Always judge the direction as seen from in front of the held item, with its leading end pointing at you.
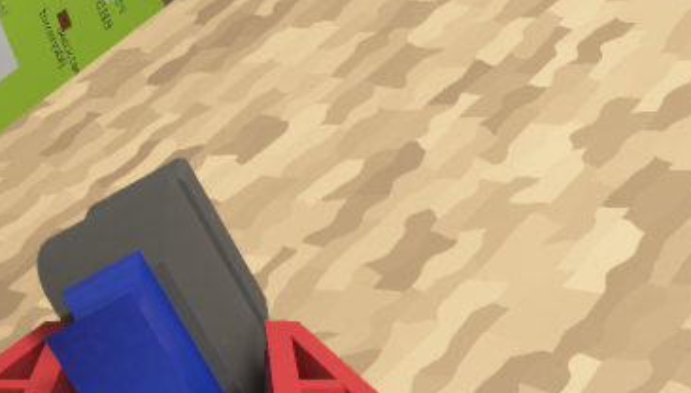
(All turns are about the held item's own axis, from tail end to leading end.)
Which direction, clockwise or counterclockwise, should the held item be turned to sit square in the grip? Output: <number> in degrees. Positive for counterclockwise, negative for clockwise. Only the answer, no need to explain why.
29.2
